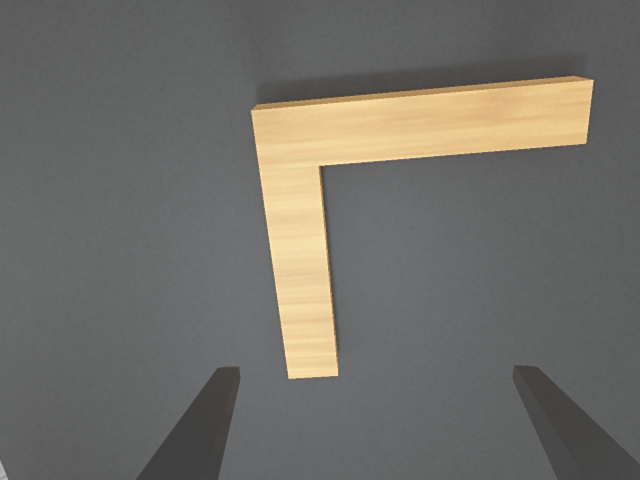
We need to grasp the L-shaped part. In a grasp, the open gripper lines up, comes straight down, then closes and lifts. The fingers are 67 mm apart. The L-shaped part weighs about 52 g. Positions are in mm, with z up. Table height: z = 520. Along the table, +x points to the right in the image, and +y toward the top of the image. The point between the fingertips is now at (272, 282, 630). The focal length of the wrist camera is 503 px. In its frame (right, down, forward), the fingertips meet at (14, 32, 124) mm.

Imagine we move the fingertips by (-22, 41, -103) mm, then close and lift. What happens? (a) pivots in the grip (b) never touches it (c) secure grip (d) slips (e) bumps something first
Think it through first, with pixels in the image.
Open fingertips: (220, 128) and (386, 126)
Their height above the table: 7 mm
Way in: a finger hits the L-shaped part at (389, 125).
Answer: e

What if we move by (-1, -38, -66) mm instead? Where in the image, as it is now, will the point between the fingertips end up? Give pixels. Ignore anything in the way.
(355, 344)

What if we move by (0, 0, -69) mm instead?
(360, 254)

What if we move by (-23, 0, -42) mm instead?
(295, 288)

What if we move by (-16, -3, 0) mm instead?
(311, 381)
